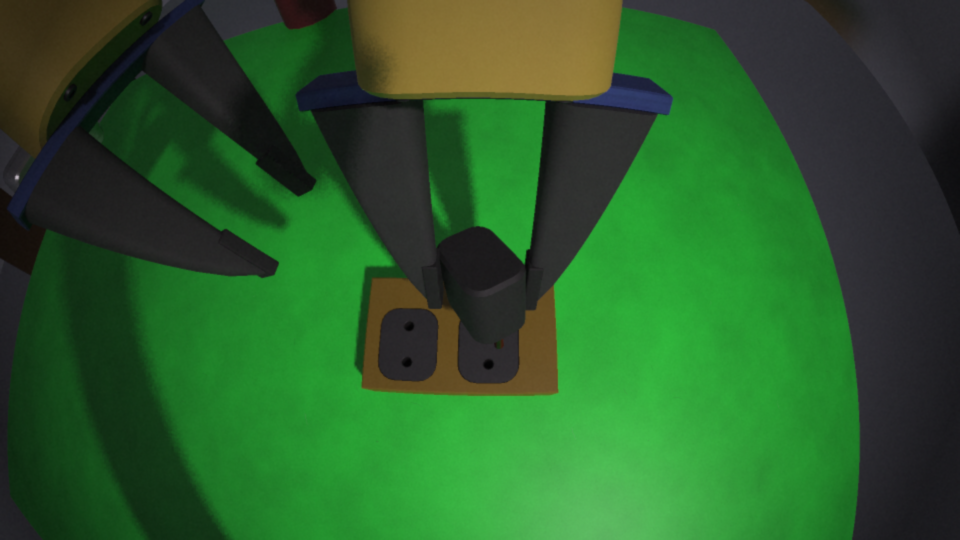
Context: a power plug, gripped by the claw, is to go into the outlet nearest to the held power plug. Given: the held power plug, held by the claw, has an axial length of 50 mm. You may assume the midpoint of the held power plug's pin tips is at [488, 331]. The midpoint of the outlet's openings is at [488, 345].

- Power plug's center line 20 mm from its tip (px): [485, 305]
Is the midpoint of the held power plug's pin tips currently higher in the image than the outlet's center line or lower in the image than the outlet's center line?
Higher
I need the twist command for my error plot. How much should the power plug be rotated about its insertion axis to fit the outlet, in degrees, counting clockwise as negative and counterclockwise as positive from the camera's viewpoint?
-31.4°
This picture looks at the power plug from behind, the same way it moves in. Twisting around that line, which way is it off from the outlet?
Counterclockwise.
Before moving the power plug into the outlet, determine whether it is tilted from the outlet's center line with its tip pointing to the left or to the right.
Right
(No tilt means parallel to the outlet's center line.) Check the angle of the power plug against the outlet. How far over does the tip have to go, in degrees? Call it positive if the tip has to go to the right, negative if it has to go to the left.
-4.6°
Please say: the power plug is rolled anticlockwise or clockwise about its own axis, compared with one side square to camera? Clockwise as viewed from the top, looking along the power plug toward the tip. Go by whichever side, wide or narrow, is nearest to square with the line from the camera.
Anticlockwise
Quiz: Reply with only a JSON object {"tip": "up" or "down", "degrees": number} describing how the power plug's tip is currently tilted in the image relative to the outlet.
{"tip": "down", "degrees": 21.6}
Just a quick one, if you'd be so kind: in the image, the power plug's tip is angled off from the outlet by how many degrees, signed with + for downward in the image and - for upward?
+21.6°
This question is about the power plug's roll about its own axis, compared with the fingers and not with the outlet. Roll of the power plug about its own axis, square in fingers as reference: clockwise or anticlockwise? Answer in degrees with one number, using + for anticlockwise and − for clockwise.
+30.4
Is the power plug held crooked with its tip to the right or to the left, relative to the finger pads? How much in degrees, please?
5.7° right
